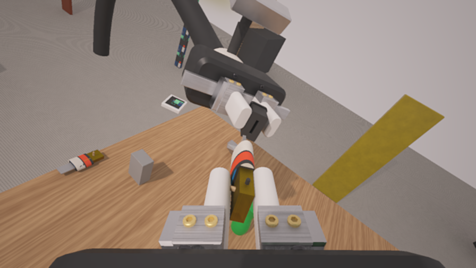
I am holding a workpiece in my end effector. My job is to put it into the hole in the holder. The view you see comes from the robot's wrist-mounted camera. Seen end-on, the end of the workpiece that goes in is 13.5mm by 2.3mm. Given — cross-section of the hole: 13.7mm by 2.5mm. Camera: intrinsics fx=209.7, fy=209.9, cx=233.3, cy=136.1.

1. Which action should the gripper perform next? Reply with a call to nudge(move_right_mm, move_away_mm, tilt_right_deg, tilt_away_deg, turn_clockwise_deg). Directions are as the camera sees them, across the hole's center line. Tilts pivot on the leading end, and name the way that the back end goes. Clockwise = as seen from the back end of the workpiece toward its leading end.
nudge(10.6, 2.2, 1, 0, 11)

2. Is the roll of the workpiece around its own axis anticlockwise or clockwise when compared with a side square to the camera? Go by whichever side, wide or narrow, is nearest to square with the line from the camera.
clockwise

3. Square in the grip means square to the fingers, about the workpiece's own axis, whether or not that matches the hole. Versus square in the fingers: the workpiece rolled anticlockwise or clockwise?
clockwise

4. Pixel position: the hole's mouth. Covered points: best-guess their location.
[254, 127]

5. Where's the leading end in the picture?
[242, 142]

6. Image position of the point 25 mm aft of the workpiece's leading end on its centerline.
[241, 161]

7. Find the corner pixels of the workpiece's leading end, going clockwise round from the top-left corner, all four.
[242, 135], [245, 135], [241, 150], [238, 149]

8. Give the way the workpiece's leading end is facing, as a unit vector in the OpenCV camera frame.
[0.04, -0.47, 0.88]

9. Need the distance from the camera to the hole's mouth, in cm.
18.5 cm

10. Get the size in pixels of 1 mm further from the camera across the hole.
1.0

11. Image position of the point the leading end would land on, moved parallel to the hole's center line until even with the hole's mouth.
[241, 126]
